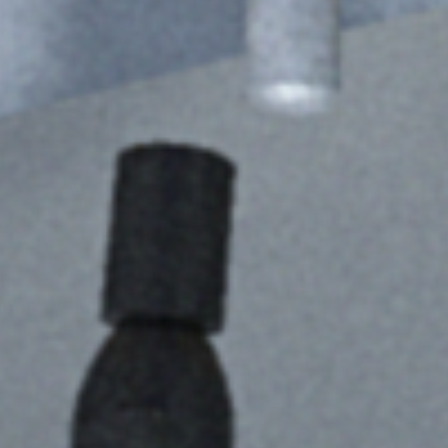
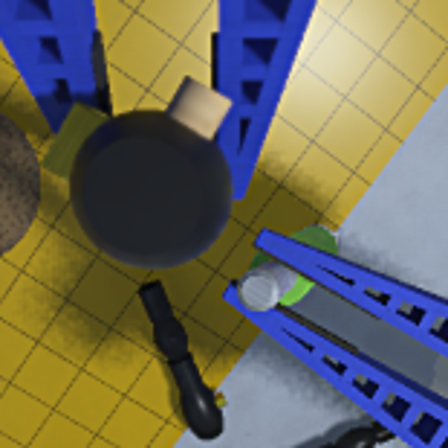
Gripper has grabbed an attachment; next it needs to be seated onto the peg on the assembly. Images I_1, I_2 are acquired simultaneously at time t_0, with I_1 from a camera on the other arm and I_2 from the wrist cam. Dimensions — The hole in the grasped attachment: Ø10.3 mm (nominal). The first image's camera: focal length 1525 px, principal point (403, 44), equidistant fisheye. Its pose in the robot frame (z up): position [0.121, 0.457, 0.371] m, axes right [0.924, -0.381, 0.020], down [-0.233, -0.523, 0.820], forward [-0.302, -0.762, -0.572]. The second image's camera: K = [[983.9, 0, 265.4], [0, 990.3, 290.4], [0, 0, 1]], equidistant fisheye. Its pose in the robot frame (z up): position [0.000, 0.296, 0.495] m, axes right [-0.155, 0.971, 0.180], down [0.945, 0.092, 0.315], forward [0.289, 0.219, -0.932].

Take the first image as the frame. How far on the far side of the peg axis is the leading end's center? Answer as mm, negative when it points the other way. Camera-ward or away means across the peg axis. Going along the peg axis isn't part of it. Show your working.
Leading end at (176, 161), peg at (292, 107)
Gap along the axis ≈ 1.4 mm
Pushed straight on, it lands at (176, 150)
Its miss has a component of 45.3 px further from the camera
Scale that way ≈ 1.5 px/mm
Offset = 45.3 / 1.5 = 30.2 mm
Answer: 30.2

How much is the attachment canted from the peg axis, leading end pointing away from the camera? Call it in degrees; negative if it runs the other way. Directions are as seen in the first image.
10

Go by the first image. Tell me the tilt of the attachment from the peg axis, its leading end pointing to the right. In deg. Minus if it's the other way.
3

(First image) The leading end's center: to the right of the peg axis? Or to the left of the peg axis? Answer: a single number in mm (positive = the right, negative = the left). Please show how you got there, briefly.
Leading end at (176, 161), peg at (292, 107)
Gap along the axis ≈ 1.4 mm
Pushed straight on, it lands at (176, 150)
Its miss has a component of 113.6 px to the left
Scale that way ≈ 9.15 px/mm
Offset = 113.6 / 9.15 = 12.4 mm
Answer: -12.4
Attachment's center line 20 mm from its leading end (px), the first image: (161, 326)
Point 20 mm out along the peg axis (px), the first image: (289, 308)
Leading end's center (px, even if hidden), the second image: (183, 164)
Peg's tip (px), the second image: (256, 291)
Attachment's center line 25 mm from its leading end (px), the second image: (177, 169)
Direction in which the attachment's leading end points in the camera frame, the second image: [-0.03, -0.17, 0.99]
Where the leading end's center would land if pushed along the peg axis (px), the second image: (185, 164)

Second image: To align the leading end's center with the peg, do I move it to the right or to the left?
Right

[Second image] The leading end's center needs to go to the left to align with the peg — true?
No
